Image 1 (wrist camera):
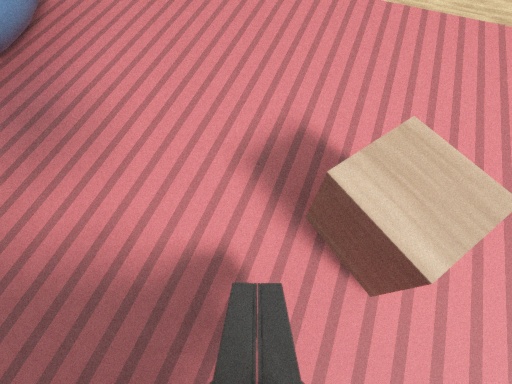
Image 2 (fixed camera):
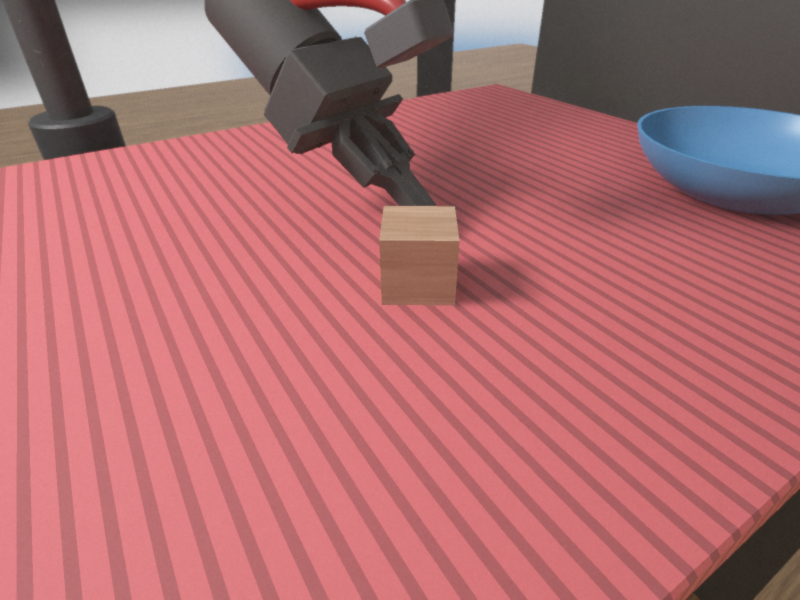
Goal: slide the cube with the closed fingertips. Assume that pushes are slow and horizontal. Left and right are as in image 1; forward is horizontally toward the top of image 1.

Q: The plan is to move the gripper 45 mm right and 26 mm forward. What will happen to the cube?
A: It slides along with almost no turn.
